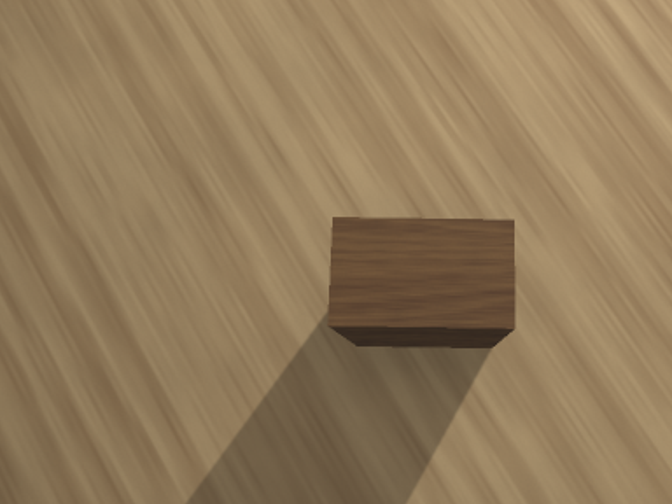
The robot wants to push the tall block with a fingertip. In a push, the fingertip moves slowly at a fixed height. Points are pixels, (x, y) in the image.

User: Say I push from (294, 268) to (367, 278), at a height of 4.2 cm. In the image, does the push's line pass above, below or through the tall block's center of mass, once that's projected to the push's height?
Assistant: Through it

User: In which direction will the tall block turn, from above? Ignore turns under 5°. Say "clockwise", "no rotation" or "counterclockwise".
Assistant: no rotation
